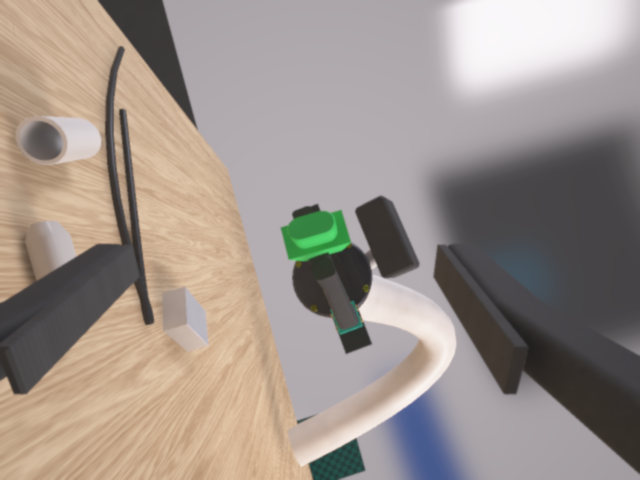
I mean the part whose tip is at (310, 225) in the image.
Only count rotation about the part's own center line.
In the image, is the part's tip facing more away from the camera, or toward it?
toward
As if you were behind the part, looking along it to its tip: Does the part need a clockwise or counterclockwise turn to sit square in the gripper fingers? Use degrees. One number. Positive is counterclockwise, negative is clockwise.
-5
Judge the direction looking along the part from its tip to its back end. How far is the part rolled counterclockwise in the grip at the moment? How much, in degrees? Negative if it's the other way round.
-5
